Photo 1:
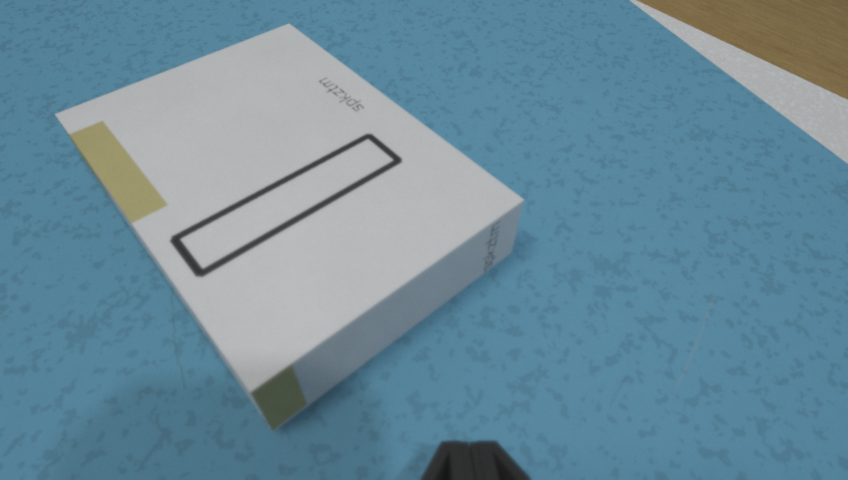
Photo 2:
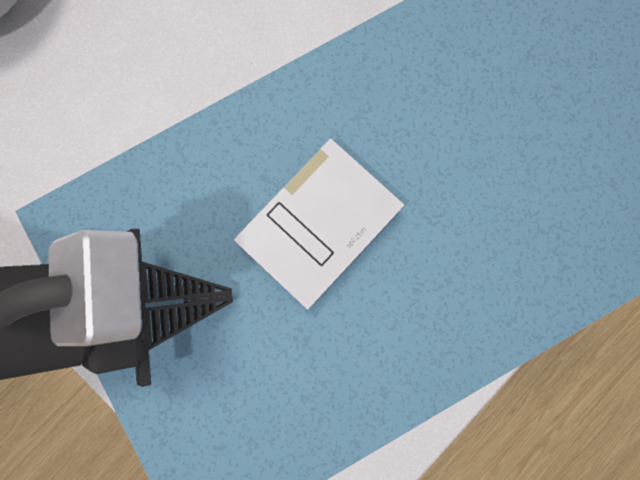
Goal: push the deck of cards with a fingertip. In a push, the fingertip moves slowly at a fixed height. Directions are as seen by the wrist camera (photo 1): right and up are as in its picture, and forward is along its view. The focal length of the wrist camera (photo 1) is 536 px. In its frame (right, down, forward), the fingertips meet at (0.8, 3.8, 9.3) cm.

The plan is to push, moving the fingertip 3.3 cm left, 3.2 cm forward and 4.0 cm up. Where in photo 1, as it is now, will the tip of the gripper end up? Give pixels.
(314, 229)

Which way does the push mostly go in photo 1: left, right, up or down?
up

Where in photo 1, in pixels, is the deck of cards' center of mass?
(282, 183)

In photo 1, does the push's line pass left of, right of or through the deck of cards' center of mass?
Through it

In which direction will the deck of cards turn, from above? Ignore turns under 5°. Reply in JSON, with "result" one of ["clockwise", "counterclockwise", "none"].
{"result": "none"}

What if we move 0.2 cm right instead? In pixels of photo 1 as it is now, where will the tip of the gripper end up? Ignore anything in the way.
(479, 458)

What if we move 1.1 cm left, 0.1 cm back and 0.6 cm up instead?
(405, 424)
